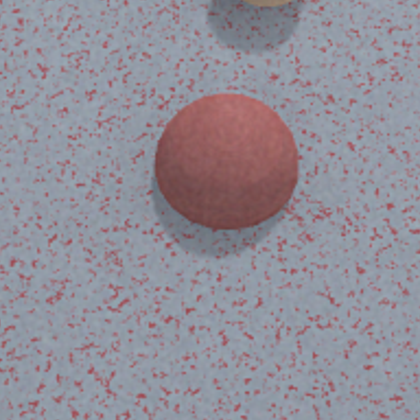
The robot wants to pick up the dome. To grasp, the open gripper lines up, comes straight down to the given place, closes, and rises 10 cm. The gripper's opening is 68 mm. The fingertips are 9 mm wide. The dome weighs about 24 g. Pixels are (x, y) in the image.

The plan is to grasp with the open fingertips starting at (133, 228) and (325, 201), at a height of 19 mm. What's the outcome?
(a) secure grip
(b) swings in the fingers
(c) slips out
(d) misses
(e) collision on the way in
d
